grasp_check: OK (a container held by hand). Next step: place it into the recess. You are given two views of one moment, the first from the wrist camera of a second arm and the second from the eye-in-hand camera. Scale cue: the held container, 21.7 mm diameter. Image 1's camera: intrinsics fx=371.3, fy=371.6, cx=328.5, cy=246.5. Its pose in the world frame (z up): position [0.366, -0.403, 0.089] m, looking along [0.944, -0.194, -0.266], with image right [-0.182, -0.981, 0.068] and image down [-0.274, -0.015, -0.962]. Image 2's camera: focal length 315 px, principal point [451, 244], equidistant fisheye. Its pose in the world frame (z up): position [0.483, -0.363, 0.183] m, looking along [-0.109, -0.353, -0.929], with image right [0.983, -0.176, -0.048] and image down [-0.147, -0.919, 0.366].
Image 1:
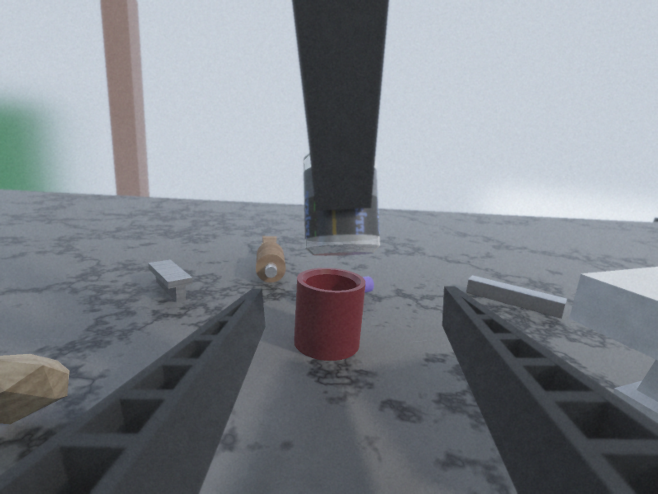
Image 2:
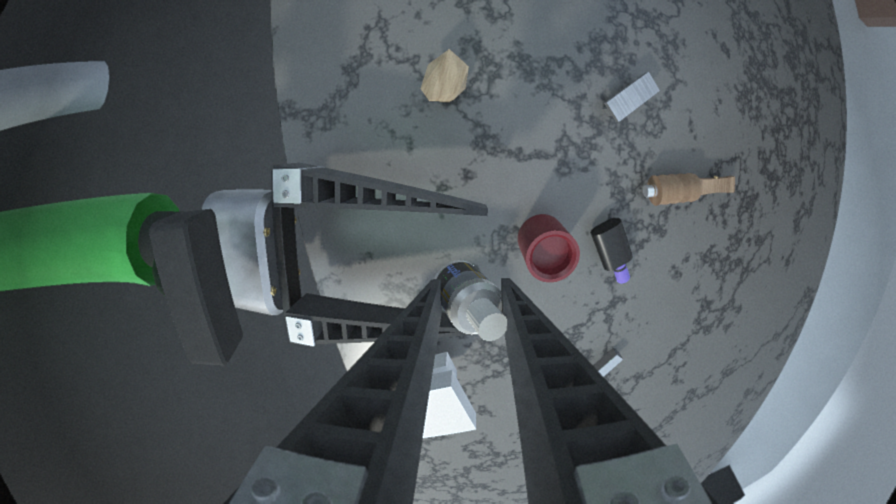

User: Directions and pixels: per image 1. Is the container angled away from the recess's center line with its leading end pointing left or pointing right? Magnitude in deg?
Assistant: 6° right
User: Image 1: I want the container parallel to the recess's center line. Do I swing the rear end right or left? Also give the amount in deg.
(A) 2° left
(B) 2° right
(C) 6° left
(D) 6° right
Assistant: D
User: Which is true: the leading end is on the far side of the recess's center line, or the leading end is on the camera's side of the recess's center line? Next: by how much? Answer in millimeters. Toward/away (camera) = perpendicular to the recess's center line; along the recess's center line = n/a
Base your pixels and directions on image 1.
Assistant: 51.7 mm to the camera's side
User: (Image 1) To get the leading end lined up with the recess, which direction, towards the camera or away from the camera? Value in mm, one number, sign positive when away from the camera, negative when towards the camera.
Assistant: 51.7
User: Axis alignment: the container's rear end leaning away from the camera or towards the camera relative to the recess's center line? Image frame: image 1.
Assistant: Away
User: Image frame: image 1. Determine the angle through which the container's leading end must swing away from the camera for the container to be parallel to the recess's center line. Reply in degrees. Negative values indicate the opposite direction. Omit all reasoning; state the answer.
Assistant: 19
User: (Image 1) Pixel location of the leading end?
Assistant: [342, 254]
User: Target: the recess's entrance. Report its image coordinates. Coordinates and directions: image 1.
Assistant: [331, 279]
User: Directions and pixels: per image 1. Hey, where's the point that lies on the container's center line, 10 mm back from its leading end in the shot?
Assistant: [341, 220]
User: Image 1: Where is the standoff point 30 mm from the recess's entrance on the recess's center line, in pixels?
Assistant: [336, 212]
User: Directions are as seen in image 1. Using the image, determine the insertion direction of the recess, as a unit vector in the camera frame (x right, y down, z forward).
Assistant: [-0.07, 0.96, 0.27]
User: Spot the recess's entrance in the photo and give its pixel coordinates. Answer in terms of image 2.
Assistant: [553, 257]
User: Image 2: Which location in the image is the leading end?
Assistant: [455, 281]
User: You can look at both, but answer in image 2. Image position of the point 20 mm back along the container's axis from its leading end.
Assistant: [470, 300]
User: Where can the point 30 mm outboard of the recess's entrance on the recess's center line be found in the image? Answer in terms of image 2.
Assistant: [569, 284]
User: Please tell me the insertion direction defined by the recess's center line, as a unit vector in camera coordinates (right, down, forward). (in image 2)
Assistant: [0.05, -0.37, 0.93]
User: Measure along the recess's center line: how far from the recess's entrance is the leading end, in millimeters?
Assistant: 27.2 mm
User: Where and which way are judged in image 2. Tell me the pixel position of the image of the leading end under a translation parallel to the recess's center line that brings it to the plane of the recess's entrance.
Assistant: [457, 257]
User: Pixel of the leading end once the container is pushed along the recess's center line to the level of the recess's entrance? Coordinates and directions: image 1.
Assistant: [335, 337]
